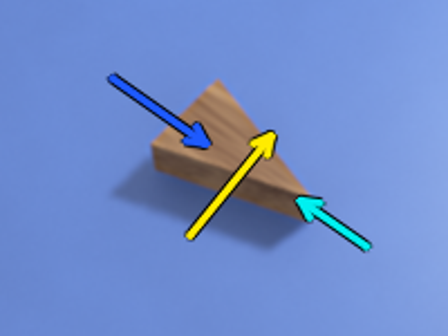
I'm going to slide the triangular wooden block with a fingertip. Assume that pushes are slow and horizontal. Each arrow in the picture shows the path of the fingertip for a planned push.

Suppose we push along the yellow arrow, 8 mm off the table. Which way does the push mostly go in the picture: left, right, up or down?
up

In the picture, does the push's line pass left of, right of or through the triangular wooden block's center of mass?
Right of it

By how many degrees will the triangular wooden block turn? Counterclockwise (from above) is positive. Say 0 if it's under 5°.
49
